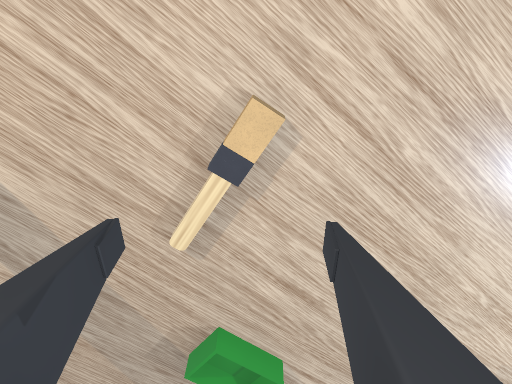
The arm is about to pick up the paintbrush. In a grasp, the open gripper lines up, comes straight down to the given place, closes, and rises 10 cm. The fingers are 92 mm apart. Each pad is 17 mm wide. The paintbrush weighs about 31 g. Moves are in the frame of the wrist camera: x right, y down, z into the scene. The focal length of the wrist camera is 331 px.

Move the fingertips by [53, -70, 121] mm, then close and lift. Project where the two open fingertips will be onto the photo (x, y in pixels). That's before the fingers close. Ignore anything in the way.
[245, 130] and [358, 131]

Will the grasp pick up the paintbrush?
No.

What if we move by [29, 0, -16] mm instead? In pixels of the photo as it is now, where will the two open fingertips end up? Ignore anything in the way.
[178, 237] and [404, 241]

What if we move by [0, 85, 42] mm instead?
[151, 369] and [309, 373]

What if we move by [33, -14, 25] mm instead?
[202, 200] and [376, 203]
